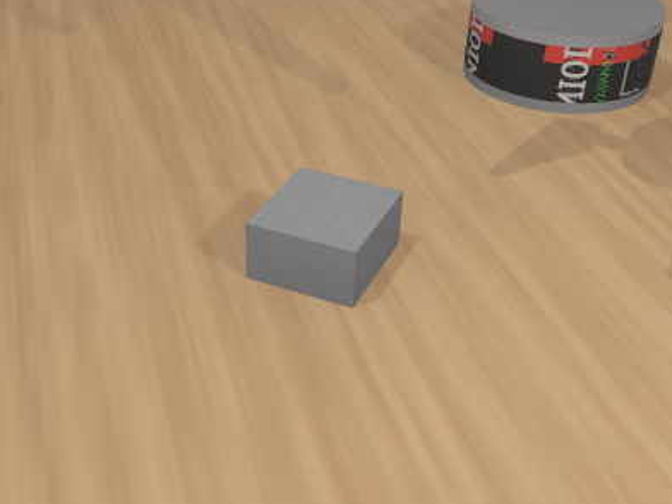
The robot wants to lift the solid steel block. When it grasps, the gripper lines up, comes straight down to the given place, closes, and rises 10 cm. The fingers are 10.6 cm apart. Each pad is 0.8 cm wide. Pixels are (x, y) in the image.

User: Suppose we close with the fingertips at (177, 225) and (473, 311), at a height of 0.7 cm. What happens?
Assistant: It's held firmly, and lifts cleanly.
